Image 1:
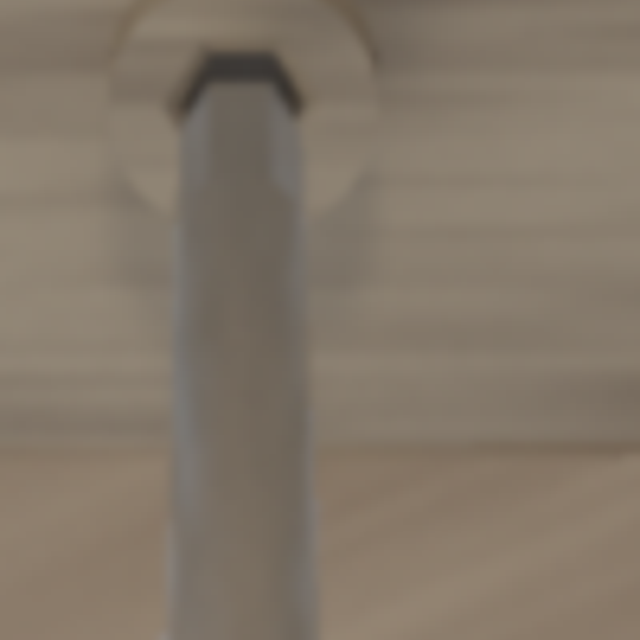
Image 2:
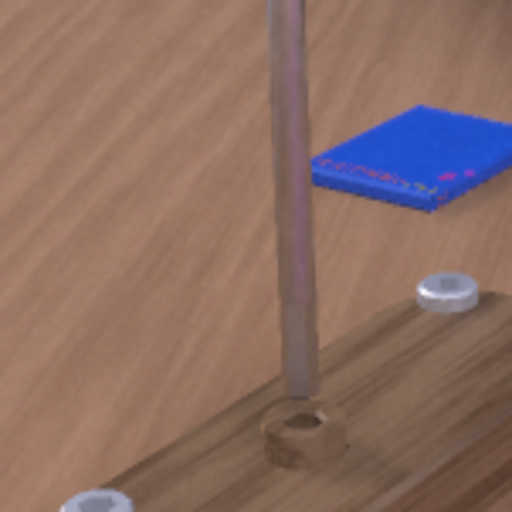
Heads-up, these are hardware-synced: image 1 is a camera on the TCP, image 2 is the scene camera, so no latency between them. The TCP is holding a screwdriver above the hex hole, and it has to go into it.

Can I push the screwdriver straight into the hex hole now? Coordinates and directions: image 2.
Yes. It's lined up and straight, so guide it straight in.
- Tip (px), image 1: [240, 132]
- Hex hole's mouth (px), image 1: [243, 107]
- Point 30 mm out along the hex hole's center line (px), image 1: [244, 443]
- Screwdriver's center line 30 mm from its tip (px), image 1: [241, 477]
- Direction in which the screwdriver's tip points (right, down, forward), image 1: [-0.01, -0.25, 0.97]
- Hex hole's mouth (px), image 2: [303, 418]
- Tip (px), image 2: [301, 393]
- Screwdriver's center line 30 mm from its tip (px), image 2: [289, 99]
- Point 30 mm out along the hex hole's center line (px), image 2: [291, 126]
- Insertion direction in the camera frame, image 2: [0.03, 0.98, 0.20]
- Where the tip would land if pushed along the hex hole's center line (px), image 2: [302, 418]
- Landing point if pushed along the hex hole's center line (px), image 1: [240, 106]
